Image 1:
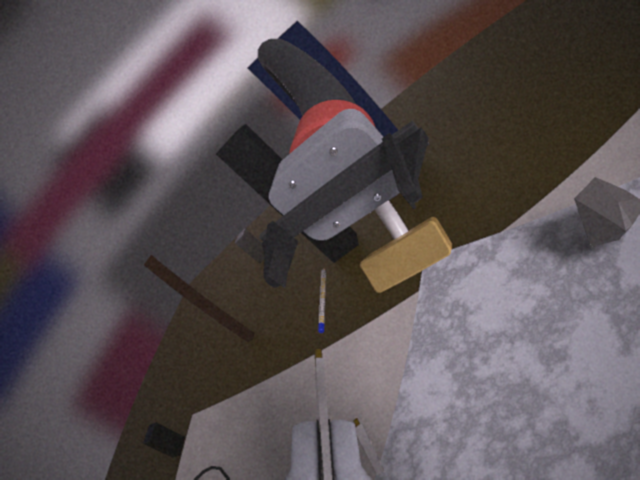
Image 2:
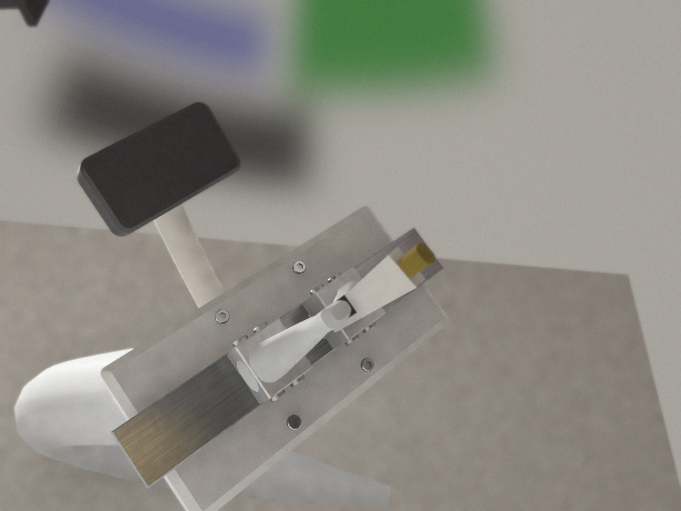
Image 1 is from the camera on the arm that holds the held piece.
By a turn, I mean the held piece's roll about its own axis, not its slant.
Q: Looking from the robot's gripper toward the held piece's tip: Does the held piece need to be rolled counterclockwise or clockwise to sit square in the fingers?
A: counterclockwise
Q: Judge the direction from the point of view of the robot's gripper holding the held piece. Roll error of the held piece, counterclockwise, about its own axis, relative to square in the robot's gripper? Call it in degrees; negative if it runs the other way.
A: -6
